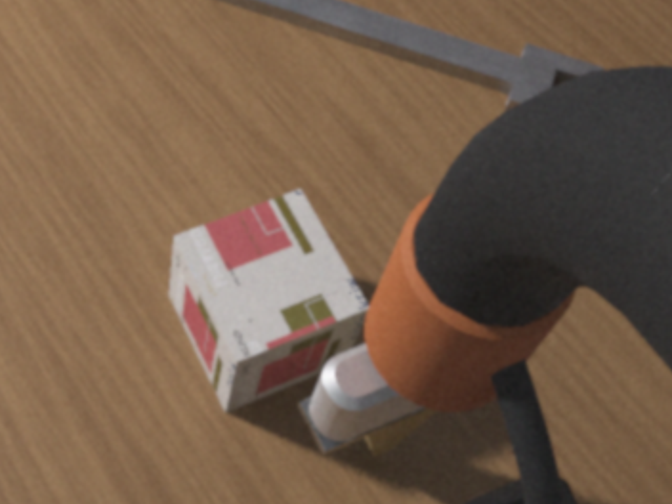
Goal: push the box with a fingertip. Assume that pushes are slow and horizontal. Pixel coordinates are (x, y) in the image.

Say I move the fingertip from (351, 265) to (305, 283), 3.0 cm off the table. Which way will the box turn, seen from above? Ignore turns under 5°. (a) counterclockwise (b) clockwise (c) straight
c
